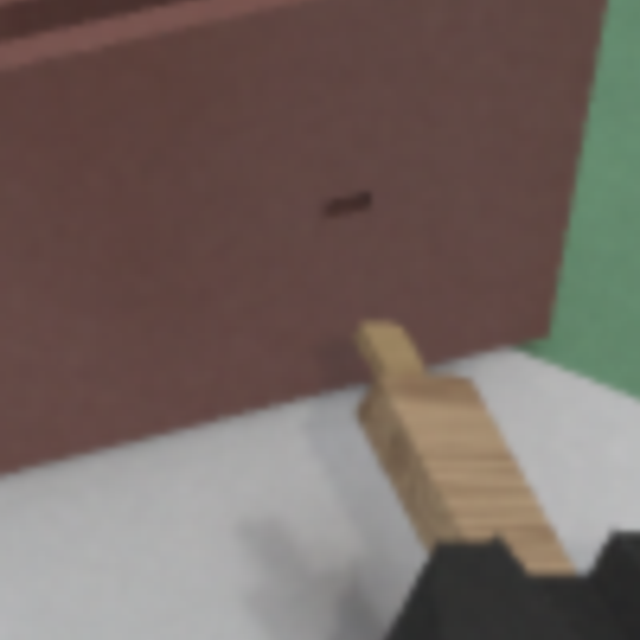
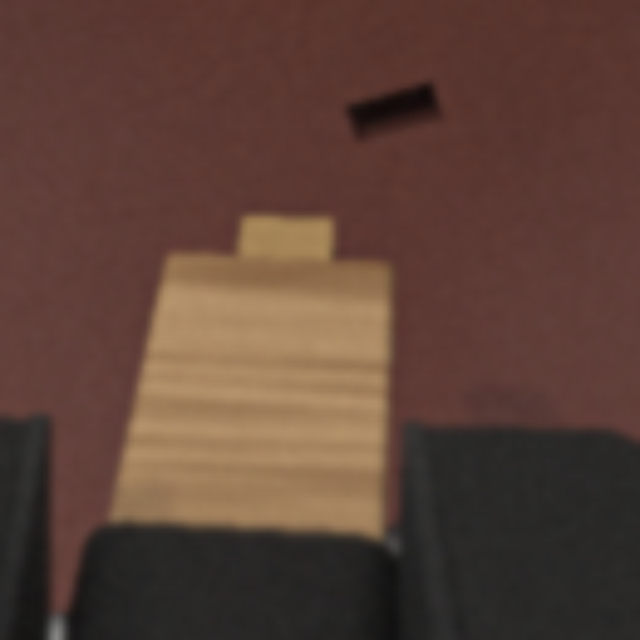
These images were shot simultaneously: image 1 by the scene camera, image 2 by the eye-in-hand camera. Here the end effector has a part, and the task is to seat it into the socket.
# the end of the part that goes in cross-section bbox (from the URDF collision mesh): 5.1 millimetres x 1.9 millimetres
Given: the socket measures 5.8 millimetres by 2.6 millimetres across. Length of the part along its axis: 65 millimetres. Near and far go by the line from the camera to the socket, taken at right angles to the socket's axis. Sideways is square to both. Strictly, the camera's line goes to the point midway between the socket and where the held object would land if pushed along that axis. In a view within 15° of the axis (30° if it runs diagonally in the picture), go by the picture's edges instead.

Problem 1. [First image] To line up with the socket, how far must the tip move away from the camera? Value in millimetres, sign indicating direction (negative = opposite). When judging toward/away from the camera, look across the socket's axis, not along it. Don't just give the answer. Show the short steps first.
The first image: tip at (377, 330), socket at (347, 205)
The second image: tip at (288, 232), socket at (393, 112)
Let g be the gap along the axis, d the offset away from the first image's camera, and s the offset to the right in the first image
s ≈ -4.8 mm
In the first image it looks 12.4 mm out along the axis: 0.77 g + 0.64 d = 12.4
In the second image it looks -5.6 mm across the axis (right is positive): 0.76 d + 0.65 s = -5.6
Solving: g = 18.8 mm, d = -3.3 mm
So: 3.3

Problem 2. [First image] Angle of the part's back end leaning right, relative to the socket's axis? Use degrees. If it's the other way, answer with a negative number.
-5

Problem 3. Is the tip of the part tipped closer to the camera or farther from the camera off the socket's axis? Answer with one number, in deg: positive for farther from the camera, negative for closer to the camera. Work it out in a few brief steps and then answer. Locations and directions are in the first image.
If it were straight, the part would be seen about 51° from end-on
It's seen about 56° from end-on
Its back end leans 56 - 51 = 5° farther from the camera, so its tip points closer to the camera
So: -5

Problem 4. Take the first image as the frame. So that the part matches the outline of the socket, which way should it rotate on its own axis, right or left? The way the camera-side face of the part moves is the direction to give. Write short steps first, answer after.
Across its tip, its midline runs from (373, 336) to (381, 324)
Matched to the socket, that would run from (375, 336) to (378, 324)
So it's rolled about 19° right
So: left

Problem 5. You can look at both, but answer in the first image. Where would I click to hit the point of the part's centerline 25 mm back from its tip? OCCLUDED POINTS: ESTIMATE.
(474, 512)

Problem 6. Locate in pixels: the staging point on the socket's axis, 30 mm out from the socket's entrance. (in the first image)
(474, 390)

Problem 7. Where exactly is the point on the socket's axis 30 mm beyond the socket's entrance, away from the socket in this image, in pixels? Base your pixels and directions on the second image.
(385, 283)

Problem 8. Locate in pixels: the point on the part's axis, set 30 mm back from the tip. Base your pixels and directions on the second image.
(251, 530)

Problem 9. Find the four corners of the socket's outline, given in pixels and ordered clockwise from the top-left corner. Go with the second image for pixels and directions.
(344, 106), (431, 81), (443, 118), (356, 143)

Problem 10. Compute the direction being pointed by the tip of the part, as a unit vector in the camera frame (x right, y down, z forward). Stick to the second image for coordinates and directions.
[0.06, -0.48, 0.88]

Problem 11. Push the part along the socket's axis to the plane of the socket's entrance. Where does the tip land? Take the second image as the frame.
(305, 130)

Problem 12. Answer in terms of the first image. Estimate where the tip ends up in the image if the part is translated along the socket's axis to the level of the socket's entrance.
(298, 214)
